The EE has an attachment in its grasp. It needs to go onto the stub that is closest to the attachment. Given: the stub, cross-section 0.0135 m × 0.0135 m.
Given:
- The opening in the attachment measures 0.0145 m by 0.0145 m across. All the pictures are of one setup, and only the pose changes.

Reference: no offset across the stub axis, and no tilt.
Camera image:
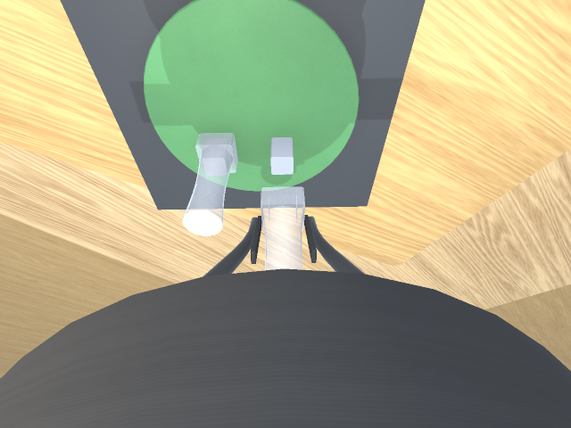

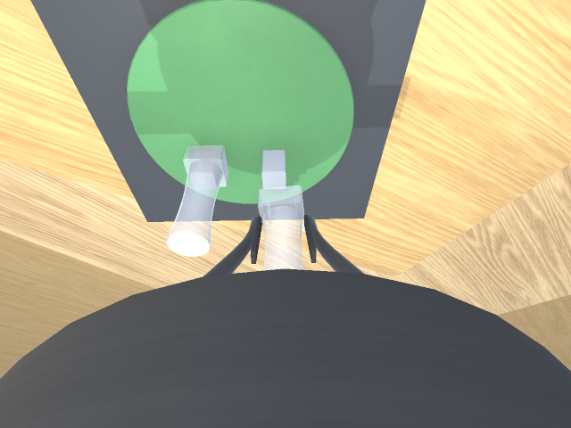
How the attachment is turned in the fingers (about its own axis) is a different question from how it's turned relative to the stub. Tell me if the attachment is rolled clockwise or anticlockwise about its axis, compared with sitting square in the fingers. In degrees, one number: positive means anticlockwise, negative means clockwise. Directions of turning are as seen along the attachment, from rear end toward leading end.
7
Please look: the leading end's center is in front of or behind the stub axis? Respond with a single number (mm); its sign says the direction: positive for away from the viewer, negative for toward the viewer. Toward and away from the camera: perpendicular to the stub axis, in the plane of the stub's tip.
-0.4
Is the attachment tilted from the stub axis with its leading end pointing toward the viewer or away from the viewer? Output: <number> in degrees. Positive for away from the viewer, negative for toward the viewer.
0
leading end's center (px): (282, 201)

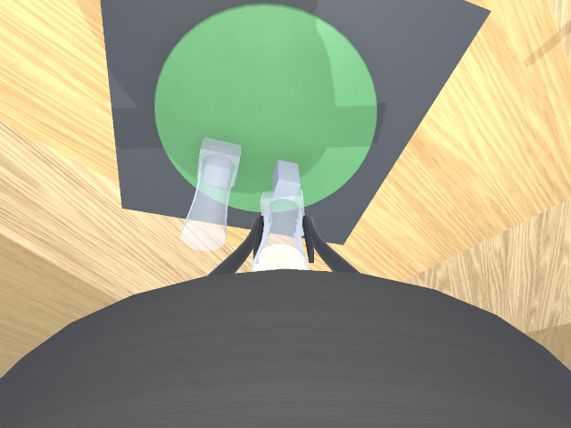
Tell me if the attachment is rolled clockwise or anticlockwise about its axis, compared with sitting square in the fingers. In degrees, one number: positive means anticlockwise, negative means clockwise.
4
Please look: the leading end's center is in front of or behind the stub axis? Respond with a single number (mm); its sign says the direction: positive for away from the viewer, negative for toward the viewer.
1.3
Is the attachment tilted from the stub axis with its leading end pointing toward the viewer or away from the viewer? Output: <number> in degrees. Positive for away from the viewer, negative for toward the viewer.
24
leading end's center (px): (283, 209)

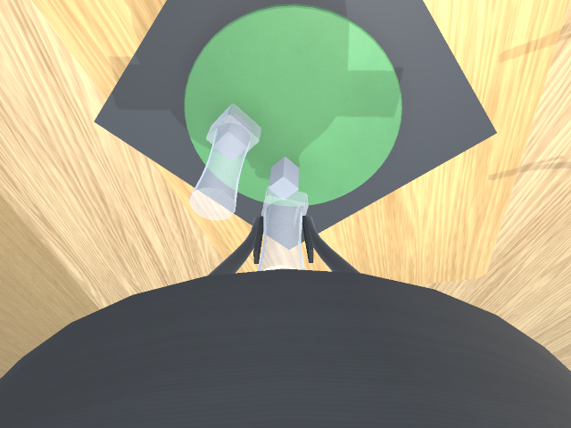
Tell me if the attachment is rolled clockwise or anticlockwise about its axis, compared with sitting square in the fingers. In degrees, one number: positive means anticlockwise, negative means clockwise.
-13
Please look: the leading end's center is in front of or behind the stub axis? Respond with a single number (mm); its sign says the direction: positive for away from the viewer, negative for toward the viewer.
-4.3
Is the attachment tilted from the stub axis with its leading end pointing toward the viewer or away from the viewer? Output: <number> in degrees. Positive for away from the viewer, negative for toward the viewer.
18
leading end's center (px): (283, 206)

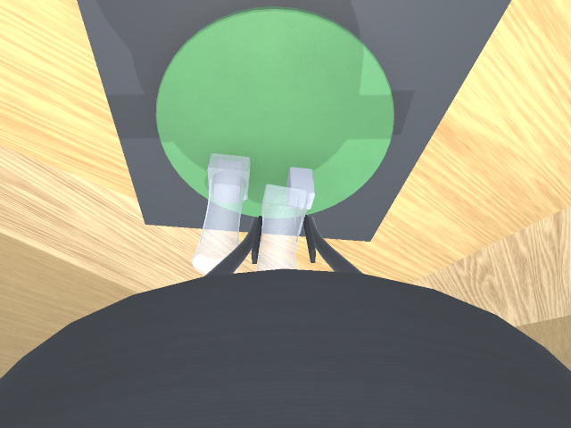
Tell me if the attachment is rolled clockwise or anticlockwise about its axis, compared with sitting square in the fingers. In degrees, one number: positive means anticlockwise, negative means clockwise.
-9
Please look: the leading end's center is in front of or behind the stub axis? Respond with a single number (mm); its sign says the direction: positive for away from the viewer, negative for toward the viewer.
-3.5
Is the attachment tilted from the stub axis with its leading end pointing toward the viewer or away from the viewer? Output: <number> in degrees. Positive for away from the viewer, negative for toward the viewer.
1
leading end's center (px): (284, 201)

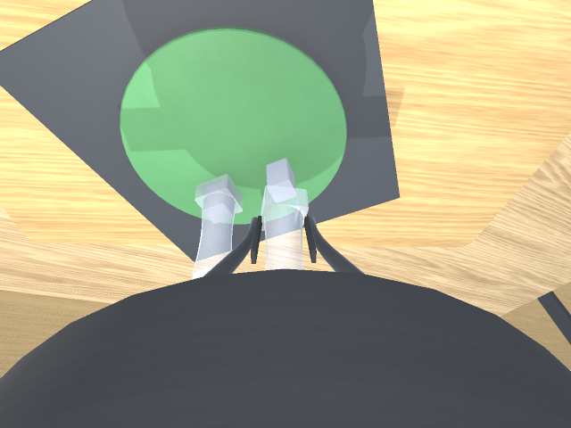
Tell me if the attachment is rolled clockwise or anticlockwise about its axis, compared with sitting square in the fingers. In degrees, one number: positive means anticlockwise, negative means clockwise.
-10
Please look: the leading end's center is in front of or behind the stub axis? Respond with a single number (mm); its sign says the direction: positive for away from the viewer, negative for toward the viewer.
-1.6
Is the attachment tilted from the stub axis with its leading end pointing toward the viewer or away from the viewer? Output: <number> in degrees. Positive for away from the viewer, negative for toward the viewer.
-1
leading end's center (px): (283, 201)

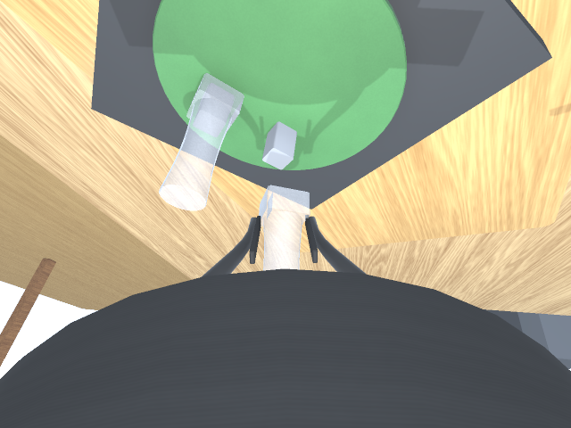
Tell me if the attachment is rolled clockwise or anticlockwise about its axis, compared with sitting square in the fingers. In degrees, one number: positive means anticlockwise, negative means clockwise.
-17
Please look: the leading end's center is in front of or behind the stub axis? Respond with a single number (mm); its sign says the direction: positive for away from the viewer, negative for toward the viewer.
3.3
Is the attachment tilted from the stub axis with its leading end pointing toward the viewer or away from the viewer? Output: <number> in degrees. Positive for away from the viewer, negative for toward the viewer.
-2
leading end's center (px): (283, 198)

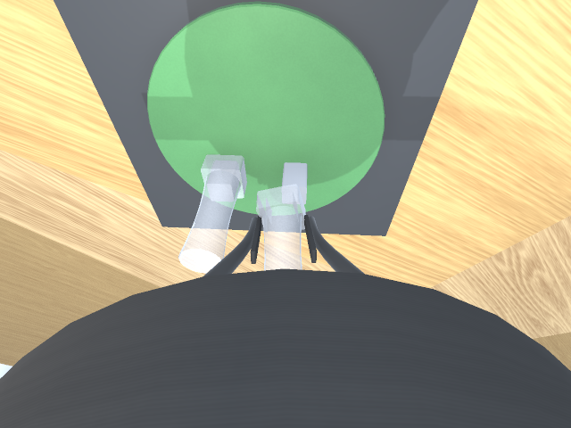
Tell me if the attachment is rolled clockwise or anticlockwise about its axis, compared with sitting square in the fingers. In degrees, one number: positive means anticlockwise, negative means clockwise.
14
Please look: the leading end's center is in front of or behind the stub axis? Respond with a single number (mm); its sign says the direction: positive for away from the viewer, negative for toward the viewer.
0.6
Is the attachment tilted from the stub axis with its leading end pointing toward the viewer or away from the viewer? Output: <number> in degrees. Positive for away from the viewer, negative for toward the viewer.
0
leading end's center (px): (282, 201)
